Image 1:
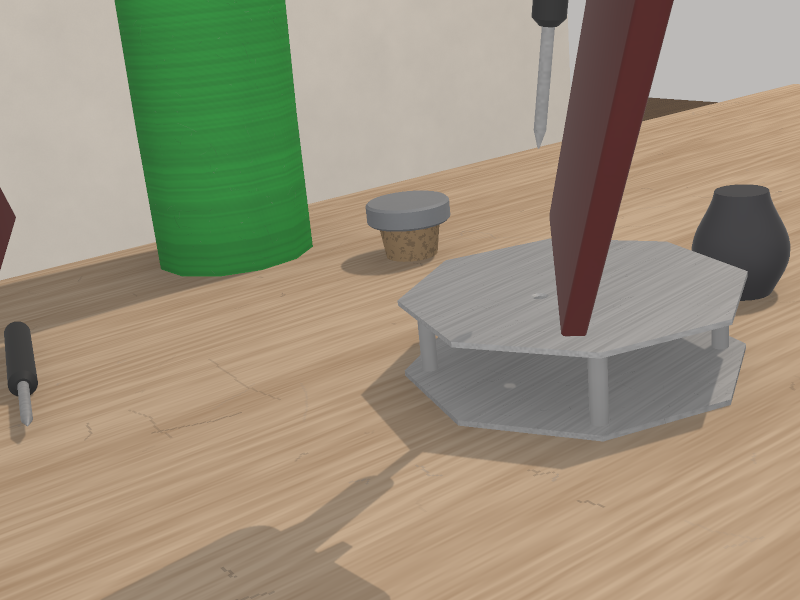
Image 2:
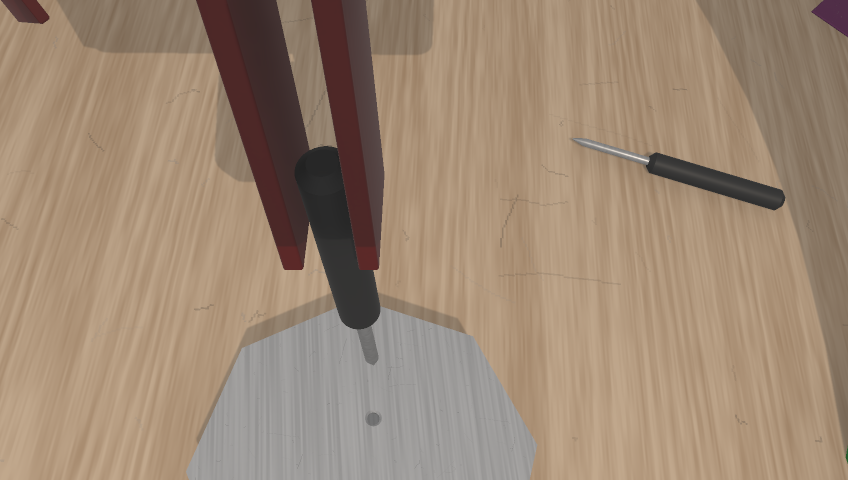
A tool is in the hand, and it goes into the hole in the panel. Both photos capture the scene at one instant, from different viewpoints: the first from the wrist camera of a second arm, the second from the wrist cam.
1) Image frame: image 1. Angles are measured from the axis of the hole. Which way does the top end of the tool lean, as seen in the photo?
Right
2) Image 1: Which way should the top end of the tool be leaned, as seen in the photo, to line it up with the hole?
Left
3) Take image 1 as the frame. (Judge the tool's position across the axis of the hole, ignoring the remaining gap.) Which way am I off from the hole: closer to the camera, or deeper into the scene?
Closer to the camera.
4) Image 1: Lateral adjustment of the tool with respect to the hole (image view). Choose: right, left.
Left
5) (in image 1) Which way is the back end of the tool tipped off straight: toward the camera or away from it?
The back end is tipped toward the camera.
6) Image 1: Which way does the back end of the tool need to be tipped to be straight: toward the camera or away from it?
The back end needs to be tipped away from the camera.
